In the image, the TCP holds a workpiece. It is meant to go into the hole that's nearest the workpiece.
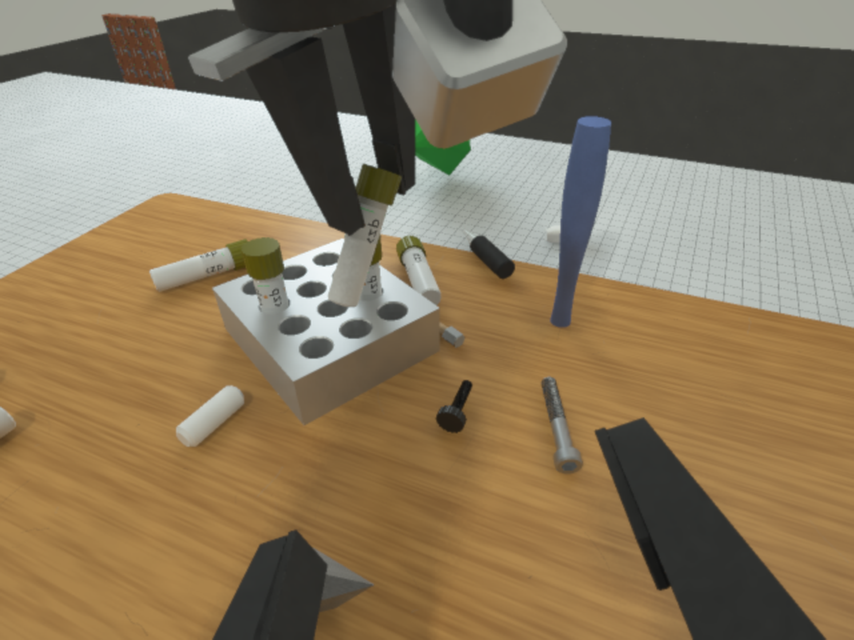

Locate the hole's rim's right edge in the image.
[371, 326]

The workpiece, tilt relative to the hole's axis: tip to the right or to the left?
Left

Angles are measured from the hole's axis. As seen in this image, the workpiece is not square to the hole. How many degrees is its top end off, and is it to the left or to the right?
24 degrees, to the right

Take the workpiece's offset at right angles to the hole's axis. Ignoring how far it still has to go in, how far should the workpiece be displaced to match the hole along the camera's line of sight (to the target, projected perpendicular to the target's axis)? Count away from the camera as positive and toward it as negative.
+3 mm

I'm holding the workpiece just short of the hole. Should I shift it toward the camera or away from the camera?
I should shift it away from the camera.

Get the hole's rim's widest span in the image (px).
31

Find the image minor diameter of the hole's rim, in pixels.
19

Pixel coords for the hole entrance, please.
[355, 328]

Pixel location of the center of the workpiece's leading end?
[342, 302]

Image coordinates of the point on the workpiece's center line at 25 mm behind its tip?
[356, 253]

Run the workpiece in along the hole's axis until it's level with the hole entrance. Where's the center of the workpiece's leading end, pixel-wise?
[346, 333]

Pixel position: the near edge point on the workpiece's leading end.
[344, 306]

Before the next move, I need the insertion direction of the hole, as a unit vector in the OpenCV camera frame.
[0.02, 0.79, 0.62]

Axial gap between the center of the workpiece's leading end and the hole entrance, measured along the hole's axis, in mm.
20 mm

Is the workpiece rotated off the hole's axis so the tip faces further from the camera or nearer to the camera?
Nearer

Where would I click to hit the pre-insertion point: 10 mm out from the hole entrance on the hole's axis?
[353, 312]

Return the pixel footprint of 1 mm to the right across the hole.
1.9

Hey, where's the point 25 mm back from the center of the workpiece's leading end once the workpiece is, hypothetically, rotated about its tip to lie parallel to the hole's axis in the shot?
[335, 258]
